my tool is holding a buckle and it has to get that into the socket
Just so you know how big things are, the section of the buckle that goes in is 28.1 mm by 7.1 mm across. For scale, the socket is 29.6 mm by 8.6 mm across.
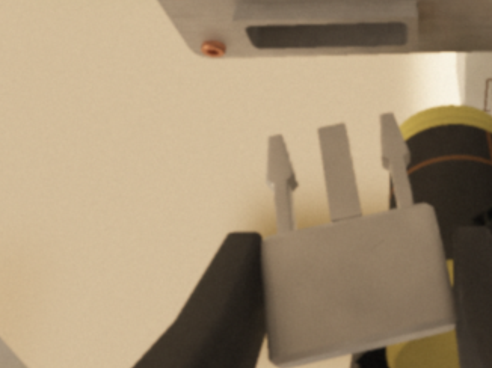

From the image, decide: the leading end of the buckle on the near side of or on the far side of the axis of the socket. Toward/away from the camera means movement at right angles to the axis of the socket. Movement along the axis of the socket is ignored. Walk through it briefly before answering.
Leading end at [333, 131], socket at [328, 36]
Gap along the axis ≈ 11.2 mm
Pushed straight in, it lands at [335, 81]
Its miss has a component of 45.3 px to the far side
Scale that way ≈ 2.37 px/mm
Offset = 45.3 / 2.37 = 19.1 mm
So: Far side
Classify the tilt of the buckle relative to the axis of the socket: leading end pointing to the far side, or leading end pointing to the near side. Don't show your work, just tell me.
Far side
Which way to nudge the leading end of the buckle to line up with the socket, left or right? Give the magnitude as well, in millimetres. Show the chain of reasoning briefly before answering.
Leading end at [333, 131], socket at [328, 36]
Gap along the axis ≈ 11.2 mm
Pushed straight in, it lands at [335, 81]
Its miss has a component of 8.7 px right
Scale that way ≈ 5.06 px/mm
Offset = 8.7 / 5.06 = 1.7 mm
So: 1.7 mm left
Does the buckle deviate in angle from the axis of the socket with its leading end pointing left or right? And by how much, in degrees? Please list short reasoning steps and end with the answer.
Leading end at [333, 131]
30 mm back along its center line: [357, 282]
If it were straight, that would be at [326, 288]
The difference has a component of 30.1 px right
At about 5.63 px/mm, that's 30.1 / 5.63 = 5.3 mm
Its rear end leans asin(5.3 / 30) = 10° that way, so its leading end points left
So: 10° left
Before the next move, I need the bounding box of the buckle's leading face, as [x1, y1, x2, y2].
[267, 111, 394, 150]
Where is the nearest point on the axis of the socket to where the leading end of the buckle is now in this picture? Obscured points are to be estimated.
[325, 91]
